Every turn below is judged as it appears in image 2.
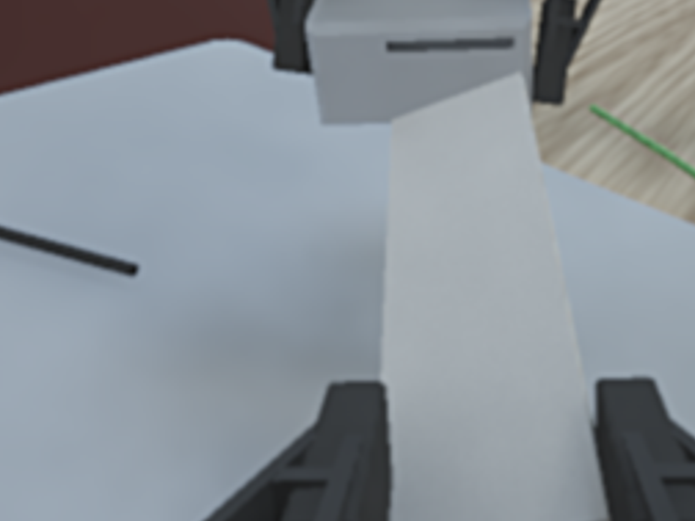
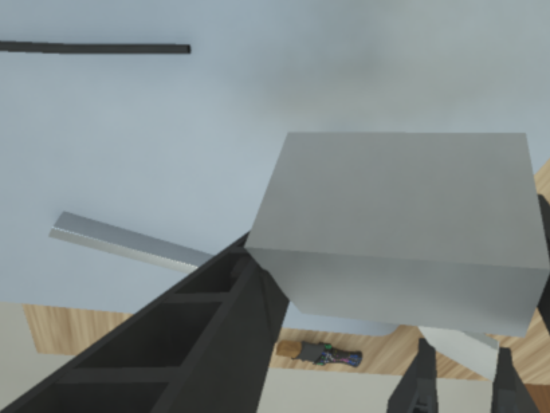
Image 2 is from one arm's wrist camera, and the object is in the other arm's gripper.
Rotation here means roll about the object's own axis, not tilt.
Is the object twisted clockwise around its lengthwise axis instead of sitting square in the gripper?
yes
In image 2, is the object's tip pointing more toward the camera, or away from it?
toward
